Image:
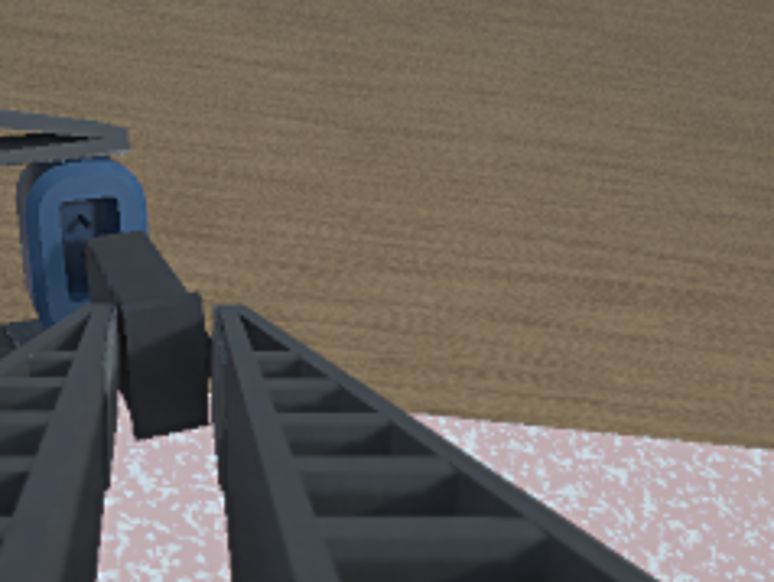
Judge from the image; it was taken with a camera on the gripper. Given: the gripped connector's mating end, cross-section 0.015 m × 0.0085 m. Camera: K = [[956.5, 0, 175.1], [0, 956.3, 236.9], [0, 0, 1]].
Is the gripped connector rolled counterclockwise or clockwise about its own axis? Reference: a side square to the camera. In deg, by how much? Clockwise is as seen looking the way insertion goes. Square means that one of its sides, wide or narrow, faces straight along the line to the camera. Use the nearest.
clockwise, 21.8 degrees
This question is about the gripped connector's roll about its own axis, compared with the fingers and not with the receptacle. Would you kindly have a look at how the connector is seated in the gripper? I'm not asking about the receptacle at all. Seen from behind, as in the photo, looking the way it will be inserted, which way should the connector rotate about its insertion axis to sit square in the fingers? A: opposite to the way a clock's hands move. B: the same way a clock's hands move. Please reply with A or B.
B
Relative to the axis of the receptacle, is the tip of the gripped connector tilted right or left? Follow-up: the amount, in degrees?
left, 1.1 degrees
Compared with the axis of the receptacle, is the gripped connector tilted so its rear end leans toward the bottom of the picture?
yes
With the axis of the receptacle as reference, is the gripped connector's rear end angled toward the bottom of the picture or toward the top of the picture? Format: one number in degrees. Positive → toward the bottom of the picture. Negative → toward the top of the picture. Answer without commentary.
7.8
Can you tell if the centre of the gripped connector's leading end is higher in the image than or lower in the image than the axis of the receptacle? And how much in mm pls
lower, 2.3 mm
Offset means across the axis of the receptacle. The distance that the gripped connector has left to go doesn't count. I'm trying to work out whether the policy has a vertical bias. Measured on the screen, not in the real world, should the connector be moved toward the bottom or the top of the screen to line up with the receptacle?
Top
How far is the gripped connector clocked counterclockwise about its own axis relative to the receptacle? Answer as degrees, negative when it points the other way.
1.8
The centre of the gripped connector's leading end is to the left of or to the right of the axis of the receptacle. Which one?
right
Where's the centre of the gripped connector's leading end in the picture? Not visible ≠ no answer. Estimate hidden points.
[119, 284]
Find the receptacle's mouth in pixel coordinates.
[93, 249]
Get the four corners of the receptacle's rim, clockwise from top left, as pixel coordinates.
[58, 202], [118, 195], [126, 295], [68, 303]
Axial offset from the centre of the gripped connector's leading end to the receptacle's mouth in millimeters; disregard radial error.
11.1 mm
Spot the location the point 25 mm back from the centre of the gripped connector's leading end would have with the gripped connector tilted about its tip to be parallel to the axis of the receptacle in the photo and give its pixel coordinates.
[164, 342]
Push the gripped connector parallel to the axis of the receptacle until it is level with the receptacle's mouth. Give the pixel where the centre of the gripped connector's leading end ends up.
[104, 264]
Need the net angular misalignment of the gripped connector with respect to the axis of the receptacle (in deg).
7.9 degrees
